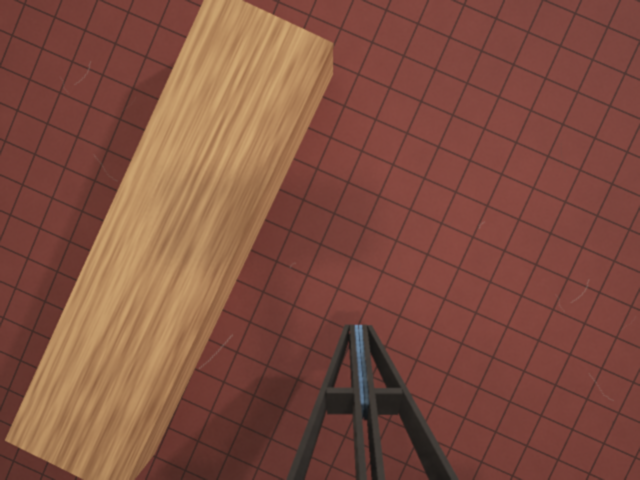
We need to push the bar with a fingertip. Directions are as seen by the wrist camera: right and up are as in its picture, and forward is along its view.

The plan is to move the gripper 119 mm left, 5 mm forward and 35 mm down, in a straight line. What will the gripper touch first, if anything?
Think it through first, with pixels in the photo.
Path of the gripper's tip: (357, 333) to (2, 434)
Height above the table: 16 mm to 15 mm
After 55 mm, a finger hits the bar at (171, 383).
Answer: The bar
